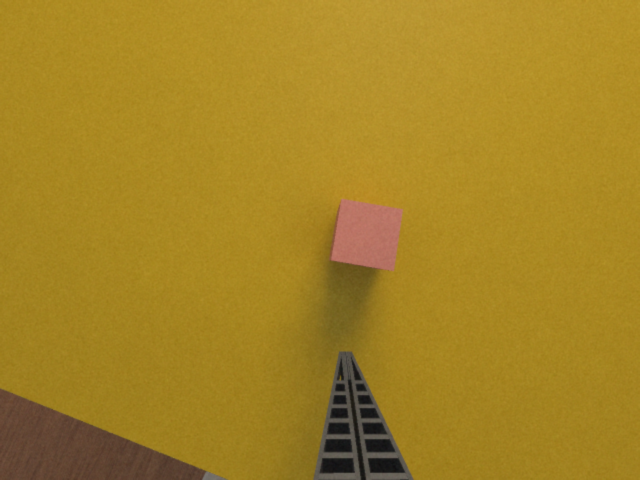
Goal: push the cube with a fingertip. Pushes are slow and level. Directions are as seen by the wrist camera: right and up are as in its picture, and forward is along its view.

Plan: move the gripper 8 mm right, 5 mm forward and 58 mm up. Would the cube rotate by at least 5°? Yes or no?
No

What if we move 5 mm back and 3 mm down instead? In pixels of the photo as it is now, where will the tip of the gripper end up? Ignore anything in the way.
(345, 369)
